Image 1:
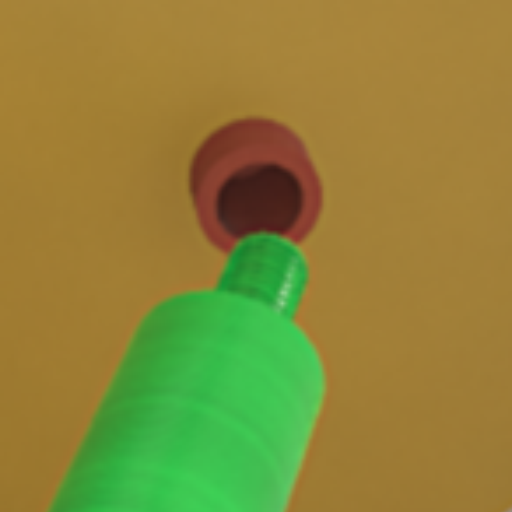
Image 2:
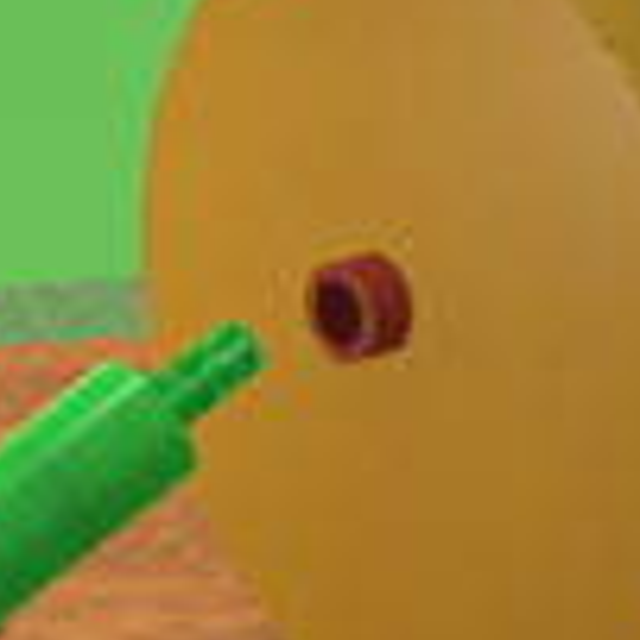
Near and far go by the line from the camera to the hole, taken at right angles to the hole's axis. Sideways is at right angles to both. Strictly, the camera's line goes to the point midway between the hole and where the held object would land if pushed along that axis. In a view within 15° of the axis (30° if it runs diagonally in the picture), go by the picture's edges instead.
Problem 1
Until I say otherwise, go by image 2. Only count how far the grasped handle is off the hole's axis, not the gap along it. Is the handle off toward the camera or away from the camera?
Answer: away from the camera
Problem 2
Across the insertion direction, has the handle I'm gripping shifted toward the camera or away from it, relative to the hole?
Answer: It has shifted away from the camera.
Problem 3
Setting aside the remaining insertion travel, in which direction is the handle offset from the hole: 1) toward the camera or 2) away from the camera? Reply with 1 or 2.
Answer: 2
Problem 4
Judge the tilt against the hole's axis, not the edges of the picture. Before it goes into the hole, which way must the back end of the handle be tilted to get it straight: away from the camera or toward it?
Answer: The back end must be tilted 10° toward the camera.
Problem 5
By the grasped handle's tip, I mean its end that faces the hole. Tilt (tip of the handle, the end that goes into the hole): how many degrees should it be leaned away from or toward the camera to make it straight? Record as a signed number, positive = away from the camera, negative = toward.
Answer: 10°
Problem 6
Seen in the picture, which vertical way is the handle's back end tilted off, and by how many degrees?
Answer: Down, 21°
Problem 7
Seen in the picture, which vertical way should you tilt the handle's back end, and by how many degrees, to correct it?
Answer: Up, 21°
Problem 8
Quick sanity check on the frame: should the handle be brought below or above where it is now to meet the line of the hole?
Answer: Above
